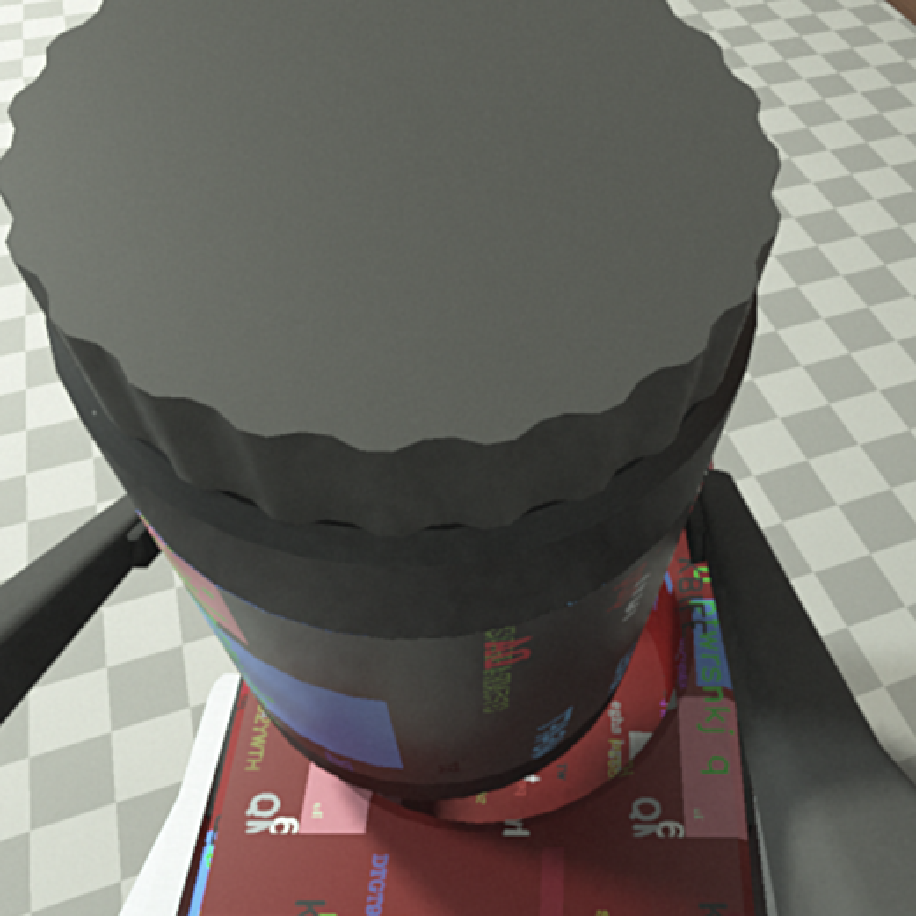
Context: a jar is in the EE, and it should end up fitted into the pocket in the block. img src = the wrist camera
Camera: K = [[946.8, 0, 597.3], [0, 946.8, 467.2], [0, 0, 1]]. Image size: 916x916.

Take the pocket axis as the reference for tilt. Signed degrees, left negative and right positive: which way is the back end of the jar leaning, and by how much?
+3°
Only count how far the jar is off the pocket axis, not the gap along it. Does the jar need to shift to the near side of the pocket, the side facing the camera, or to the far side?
far
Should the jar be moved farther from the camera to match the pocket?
Yes
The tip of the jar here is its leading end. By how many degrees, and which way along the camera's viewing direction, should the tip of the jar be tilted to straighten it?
5° toward the camera
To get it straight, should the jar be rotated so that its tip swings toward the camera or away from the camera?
Toward the camera
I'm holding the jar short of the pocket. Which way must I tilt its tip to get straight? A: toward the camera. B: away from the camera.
A
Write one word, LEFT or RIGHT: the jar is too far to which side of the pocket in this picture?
LEFT
